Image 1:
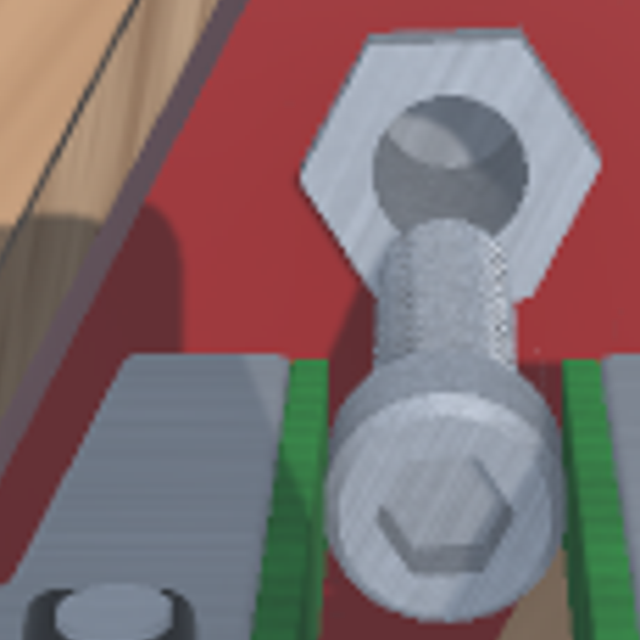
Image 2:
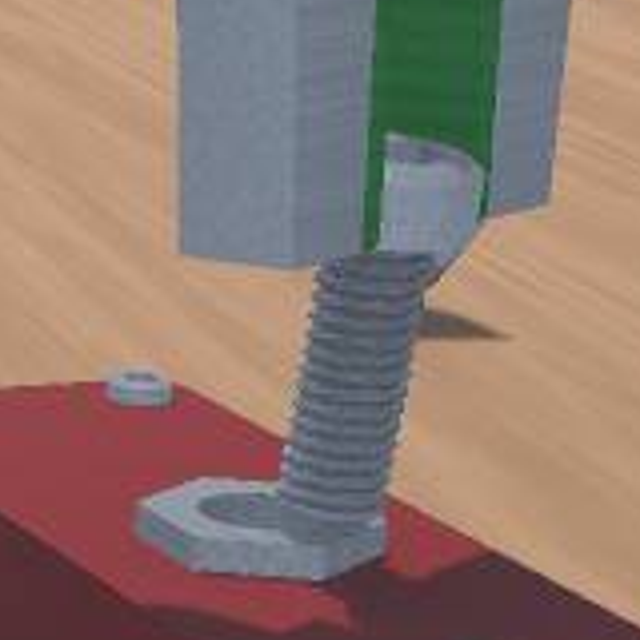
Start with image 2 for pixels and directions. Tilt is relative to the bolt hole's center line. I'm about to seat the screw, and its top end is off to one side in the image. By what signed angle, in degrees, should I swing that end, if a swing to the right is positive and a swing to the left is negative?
-4°
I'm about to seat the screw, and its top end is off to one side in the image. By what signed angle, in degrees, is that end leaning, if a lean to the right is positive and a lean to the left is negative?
4°
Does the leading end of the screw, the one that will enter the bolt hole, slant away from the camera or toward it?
away
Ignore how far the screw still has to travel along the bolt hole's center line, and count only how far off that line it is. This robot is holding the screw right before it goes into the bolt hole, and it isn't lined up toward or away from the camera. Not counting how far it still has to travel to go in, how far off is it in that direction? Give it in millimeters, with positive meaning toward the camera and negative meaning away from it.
+3.2 mm
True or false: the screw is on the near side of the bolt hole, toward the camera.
True
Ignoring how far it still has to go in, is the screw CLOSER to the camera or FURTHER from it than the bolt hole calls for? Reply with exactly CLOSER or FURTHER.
CLOSER
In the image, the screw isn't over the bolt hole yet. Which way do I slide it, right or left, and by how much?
Left, 4.7 mm
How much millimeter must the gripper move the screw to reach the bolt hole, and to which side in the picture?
4.7 mm to the left
